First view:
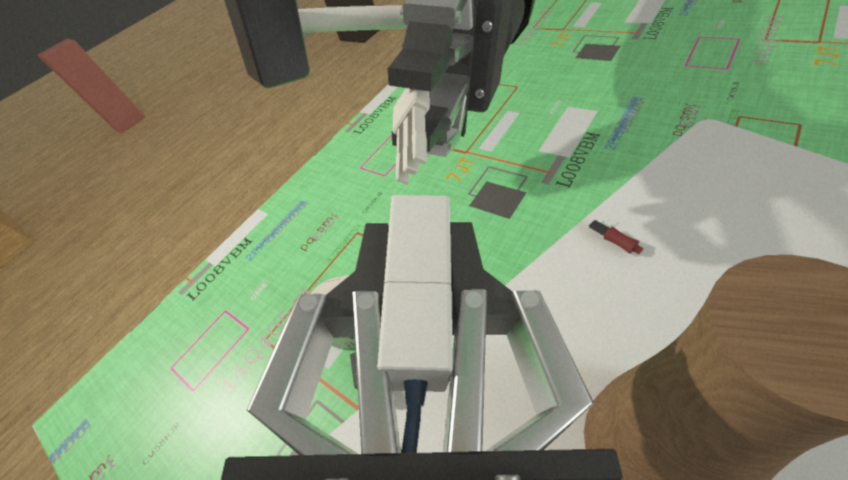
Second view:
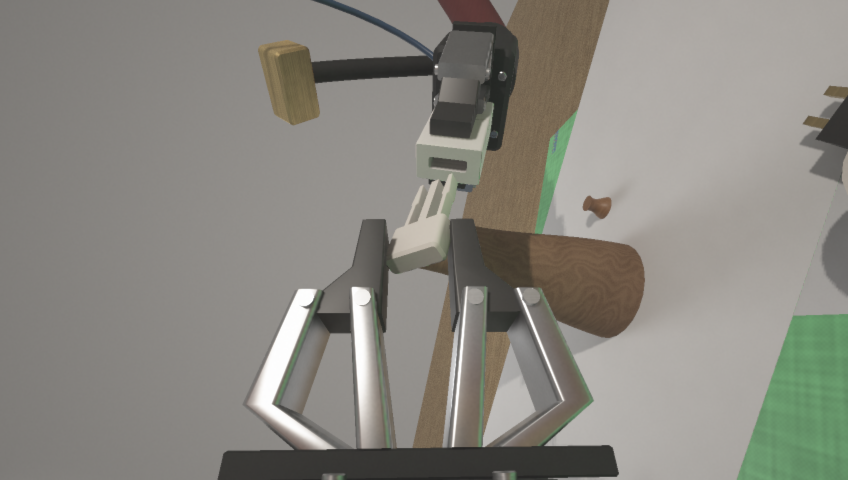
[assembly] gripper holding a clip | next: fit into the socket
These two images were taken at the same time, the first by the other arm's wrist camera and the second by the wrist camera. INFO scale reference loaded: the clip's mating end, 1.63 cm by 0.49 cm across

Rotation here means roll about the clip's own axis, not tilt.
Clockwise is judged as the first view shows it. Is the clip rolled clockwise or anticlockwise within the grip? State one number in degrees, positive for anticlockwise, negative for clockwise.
-30
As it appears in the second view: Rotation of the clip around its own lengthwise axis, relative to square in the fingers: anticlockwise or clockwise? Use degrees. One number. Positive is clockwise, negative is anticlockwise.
-30
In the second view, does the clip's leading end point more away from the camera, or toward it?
Away
